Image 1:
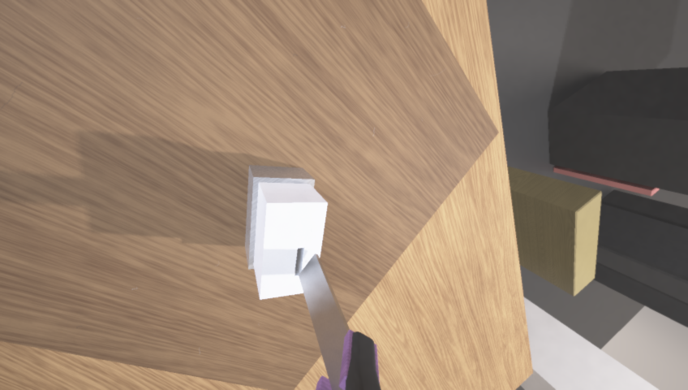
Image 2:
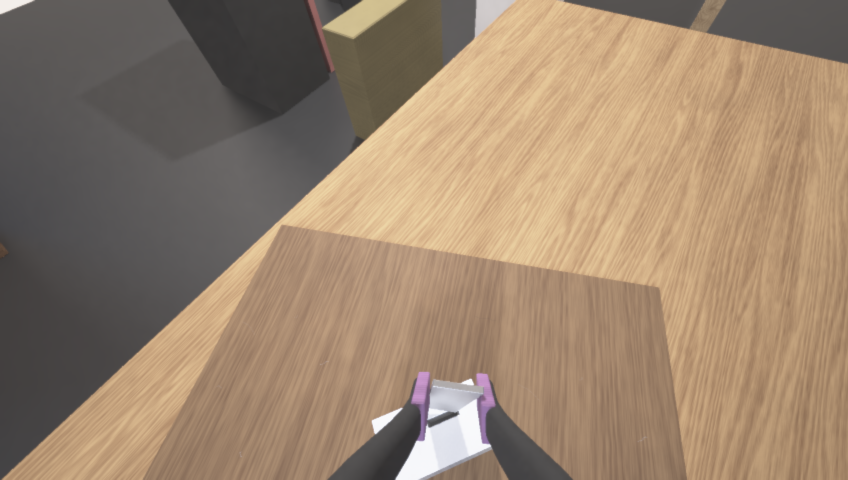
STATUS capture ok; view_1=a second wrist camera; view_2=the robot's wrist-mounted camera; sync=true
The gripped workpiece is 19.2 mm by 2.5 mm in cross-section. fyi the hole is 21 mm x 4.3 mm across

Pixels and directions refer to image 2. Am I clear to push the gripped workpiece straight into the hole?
No. Tilt the gripped workpiece's rear end 6° to the left, pivoting on its tip. Twist it 28° anticlockwise, as seen from its rear end. Shift the gripped workpiece 1 mm to the right and 5 mm toward the bottom of the picture. Then slide it straight in.
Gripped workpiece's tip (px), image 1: (308, 264)
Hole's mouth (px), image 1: (299, 262)
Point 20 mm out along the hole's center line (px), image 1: (307, 280)
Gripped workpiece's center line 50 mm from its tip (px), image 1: (330, 327)
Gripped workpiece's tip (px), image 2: (440, 407)
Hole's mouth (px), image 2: (443, 417)
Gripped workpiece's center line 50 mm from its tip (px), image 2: (447, 399)
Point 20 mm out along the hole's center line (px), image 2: (442, 415)
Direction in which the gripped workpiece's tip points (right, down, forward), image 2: [-0.04, 0.53, 0.85]
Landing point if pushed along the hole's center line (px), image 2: (440, 408)
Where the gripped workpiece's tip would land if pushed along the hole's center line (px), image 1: (306, 262)
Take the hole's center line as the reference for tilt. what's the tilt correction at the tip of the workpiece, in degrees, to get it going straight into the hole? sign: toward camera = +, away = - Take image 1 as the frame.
-4°
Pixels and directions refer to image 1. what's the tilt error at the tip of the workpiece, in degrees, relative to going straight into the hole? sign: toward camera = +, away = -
+4°
